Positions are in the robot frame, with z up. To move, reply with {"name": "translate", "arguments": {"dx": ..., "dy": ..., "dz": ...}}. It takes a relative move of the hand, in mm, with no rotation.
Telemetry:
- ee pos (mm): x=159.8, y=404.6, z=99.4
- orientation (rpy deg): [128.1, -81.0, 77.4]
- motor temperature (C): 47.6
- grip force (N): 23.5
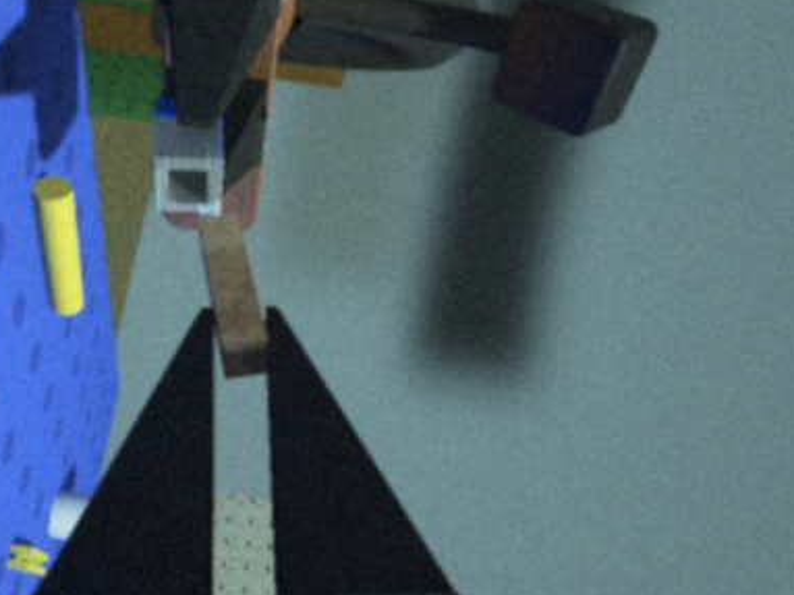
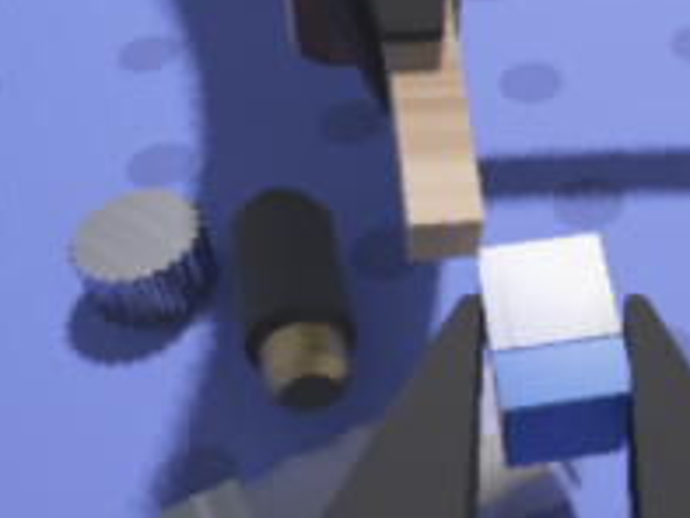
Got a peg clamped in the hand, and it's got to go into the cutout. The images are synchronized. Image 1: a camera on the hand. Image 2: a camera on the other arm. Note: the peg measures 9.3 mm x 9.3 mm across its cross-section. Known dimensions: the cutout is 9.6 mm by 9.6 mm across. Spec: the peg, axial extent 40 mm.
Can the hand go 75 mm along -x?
{"name": "translate", "arguments": {"dx": -75.0, "dy": 0.0, "dz": 0.0}}
